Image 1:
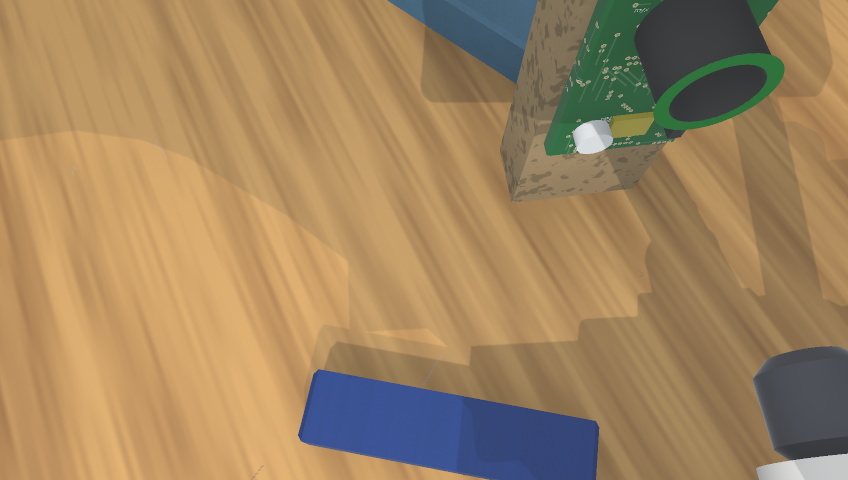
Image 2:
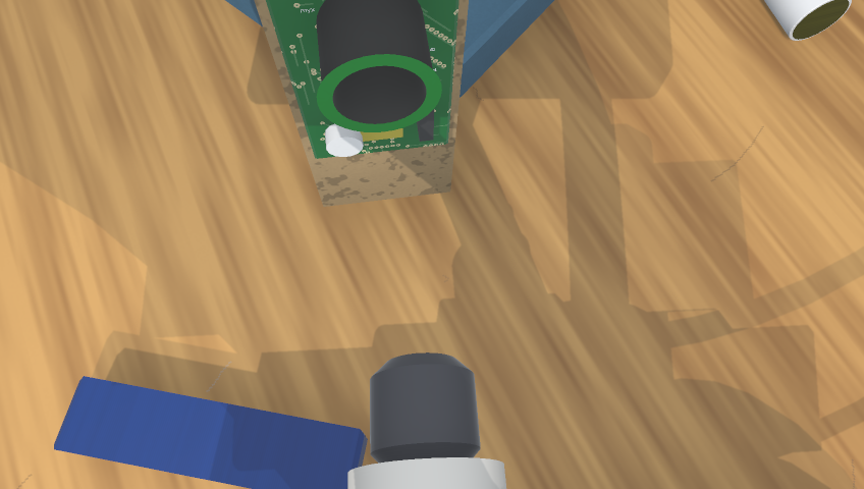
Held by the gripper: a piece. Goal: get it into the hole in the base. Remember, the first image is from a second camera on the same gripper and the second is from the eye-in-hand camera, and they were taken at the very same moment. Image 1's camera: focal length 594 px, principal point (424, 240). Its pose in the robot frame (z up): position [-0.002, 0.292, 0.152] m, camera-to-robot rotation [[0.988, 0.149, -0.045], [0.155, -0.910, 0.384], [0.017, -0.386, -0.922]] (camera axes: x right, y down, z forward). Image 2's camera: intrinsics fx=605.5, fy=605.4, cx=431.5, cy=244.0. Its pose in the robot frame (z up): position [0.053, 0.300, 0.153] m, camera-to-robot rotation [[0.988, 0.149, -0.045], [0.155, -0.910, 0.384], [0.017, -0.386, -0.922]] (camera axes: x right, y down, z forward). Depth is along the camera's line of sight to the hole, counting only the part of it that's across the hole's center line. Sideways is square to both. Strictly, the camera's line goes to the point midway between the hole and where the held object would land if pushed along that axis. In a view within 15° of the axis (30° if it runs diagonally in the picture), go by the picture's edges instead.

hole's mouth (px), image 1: (716, 95)
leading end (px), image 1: (803, 356)
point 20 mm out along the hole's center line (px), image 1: (760, 205)
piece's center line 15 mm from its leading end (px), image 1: (842, 468)
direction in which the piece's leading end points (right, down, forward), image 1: [-0.05, -0.89, 0.46]
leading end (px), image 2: (421, 363)
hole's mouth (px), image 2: (380, 96)
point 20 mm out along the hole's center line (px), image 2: (394, 209)
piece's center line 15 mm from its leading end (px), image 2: (426, 477)
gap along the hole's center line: 42 mm
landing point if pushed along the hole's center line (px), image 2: (387, 113)
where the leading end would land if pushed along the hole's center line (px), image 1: (708, 111)

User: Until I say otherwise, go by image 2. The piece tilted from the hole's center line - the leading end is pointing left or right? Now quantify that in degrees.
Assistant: right, 5°

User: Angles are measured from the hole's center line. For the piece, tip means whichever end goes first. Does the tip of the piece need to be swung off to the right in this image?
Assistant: No.

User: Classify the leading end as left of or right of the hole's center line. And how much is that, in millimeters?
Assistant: right, 1 mm

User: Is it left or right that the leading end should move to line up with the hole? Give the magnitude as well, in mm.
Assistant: left, 1 mm

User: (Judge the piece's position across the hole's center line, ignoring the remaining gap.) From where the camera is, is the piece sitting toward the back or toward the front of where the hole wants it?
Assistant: back

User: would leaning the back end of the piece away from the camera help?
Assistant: yes

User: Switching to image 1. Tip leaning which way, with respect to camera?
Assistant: Away from the camera.

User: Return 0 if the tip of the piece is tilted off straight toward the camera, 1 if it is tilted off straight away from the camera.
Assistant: 1

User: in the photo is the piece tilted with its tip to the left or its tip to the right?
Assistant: right
